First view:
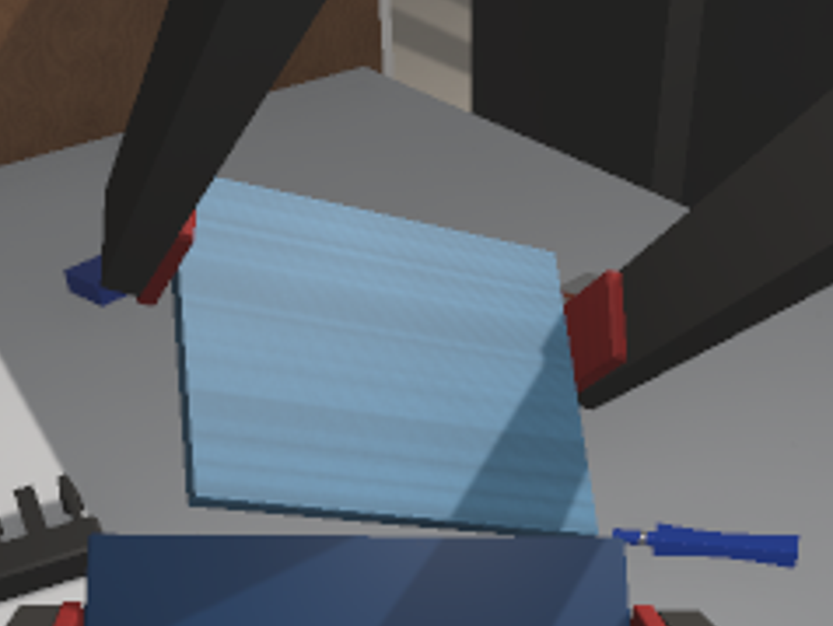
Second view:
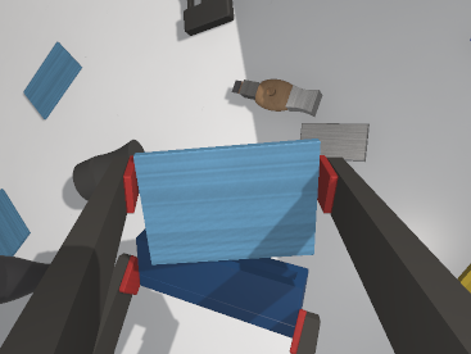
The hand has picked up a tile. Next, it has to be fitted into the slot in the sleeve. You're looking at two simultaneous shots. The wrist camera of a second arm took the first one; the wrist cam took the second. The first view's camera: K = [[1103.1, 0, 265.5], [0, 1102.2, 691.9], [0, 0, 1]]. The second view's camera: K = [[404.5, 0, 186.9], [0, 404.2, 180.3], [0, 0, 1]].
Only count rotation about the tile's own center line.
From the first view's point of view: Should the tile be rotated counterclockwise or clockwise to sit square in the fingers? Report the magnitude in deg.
0 deg
